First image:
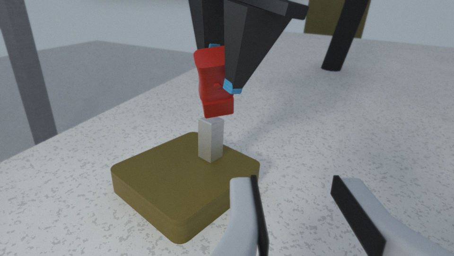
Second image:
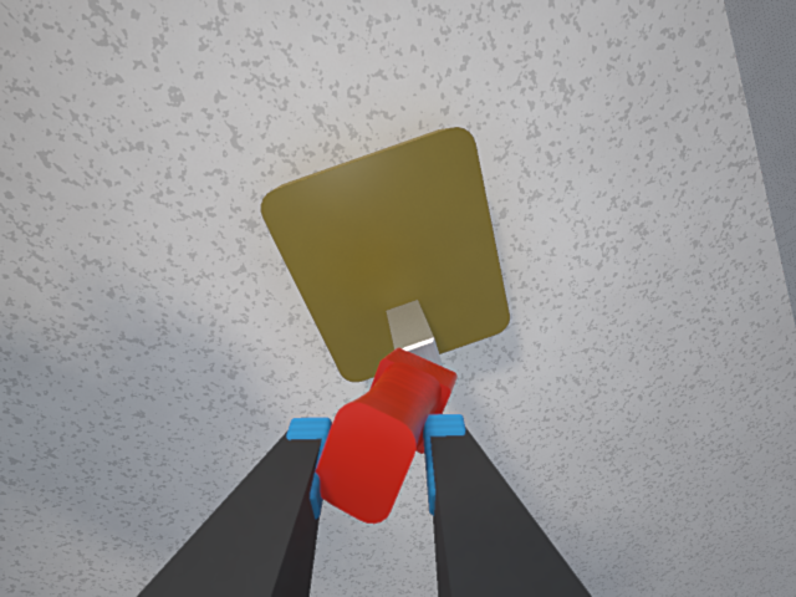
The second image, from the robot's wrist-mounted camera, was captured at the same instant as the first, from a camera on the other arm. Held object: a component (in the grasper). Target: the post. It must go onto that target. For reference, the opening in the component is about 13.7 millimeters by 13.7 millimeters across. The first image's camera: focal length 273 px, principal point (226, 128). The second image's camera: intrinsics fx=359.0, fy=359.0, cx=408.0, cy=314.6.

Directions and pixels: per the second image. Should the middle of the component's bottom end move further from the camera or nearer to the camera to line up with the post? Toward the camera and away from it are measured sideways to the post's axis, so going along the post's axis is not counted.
Nearer

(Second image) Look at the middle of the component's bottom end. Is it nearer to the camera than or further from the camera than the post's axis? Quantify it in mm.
Further, 1.1 mm

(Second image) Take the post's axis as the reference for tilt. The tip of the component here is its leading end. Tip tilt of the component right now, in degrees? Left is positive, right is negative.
-16.9°

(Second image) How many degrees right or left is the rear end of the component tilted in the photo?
16.9° left.

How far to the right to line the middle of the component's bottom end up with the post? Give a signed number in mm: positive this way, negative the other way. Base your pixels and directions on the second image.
4.1

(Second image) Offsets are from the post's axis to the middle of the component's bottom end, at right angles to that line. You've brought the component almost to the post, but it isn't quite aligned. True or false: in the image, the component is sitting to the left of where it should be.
True

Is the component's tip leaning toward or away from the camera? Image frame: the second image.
It's leaning away from the camera.

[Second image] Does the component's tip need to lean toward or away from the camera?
It needs to lean toward the camera.

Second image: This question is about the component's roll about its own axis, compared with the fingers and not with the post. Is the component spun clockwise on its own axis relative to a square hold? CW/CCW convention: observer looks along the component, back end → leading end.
Yes
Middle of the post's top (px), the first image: (211, 118)
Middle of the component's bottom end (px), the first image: (216, 105)
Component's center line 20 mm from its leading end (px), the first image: (215, 85)
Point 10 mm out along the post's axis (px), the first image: (211, 105)
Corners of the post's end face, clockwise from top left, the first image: (200, 118), (211, 114), (222, 118), (211, 123)
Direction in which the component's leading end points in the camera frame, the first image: [0.01, 0.57, 0.82]
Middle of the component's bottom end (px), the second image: (415, 389)
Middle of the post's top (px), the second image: (420, 361)
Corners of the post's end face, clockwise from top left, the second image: (398, 353), (432, 341), (441, 369), (409, 380)
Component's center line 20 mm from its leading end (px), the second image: (397, 414)
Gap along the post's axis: 11.6 mm
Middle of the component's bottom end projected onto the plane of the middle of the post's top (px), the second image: (409, 367)
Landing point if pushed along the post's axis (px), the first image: (216, 120)

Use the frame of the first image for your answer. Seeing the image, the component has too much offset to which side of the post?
The right

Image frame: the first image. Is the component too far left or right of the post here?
right
